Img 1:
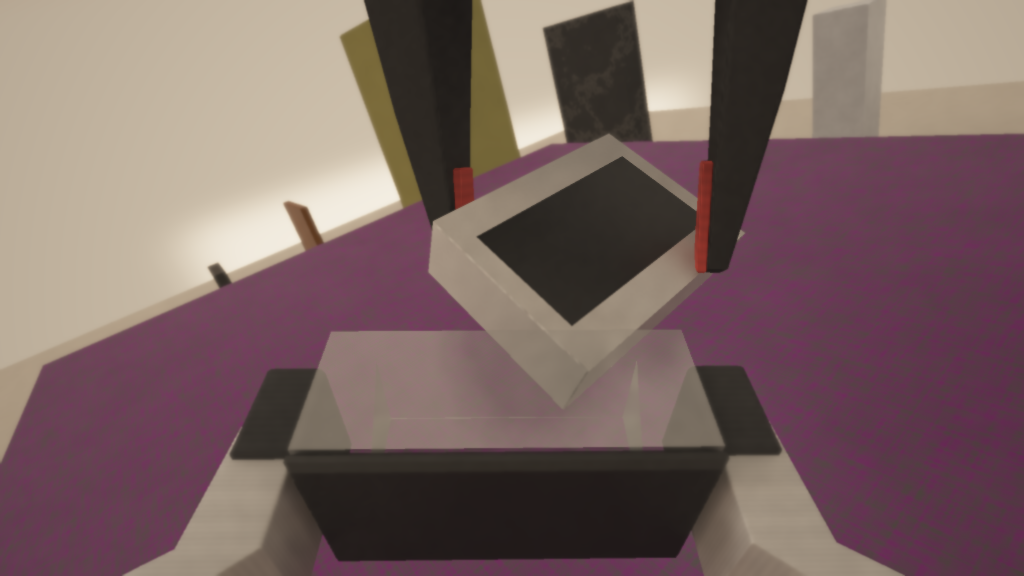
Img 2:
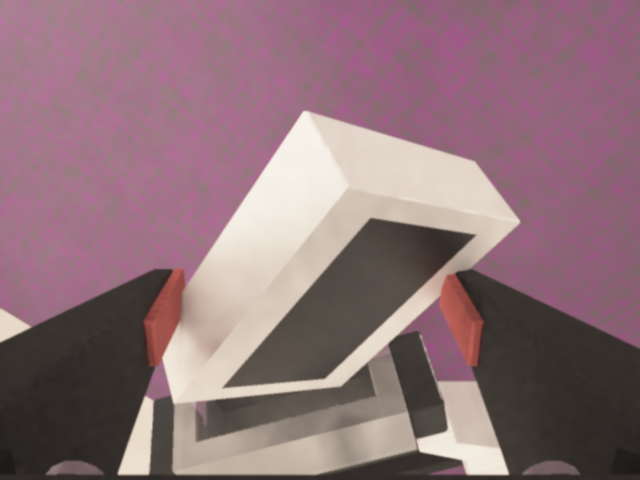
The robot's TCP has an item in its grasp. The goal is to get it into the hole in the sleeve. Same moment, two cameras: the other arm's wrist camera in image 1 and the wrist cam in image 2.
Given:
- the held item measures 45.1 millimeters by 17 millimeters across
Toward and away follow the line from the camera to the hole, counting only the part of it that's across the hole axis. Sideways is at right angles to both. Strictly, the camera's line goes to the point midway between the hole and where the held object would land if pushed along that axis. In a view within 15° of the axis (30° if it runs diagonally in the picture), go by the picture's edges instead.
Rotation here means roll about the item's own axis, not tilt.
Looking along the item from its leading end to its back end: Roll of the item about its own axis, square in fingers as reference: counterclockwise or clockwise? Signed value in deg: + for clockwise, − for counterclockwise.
25

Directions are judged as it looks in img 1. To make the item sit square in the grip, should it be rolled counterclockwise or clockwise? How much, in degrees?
Counterclockwise, 25°

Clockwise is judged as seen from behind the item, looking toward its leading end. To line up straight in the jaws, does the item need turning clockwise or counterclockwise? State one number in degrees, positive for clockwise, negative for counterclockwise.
25

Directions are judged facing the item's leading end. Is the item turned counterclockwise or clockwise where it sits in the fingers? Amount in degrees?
Clockwise, 25°

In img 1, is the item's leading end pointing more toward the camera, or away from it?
Toward
